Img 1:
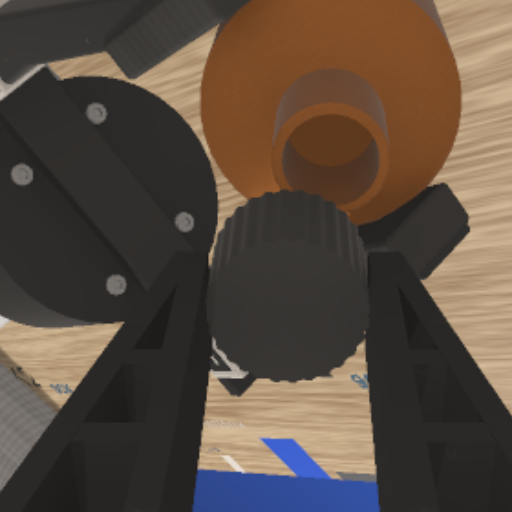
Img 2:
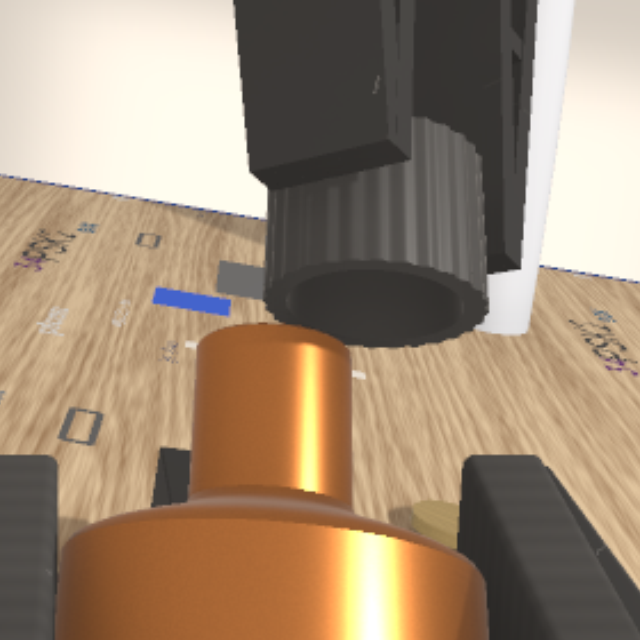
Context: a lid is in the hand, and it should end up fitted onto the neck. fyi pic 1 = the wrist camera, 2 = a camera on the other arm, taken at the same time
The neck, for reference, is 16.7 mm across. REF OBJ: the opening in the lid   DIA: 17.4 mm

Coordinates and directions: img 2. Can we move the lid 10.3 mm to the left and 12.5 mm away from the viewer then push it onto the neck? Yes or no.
Yes. It's already straight, so go ahead.

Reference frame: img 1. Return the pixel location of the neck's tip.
(330, 161)

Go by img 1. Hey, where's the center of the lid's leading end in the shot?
(289, 259)

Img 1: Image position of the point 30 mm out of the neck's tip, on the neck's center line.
(331, 255)

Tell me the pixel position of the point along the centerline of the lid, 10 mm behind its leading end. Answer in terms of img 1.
(288, 291)

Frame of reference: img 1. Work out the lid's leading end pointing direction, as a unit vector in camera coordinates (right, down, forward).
[0.00, -0.51, 0.86]

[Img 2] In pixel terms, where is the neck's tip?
(273, 350)

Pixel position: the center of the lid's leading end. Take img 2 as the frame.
(374, 306)

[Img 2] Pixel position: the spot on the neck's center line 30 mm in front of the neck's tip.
(278, 110)

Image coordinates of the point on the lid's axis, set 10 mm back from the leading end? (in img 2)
(373, 216)

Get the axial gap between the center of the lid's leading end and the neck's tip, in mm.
0.4

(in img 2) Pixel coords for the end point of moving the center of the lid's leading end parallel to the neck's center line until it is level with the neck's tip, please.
(374, 309)

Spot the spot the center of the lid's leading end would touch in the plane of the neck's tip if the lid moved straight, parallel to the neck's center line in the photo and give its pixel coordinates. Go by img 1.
(289, 258)
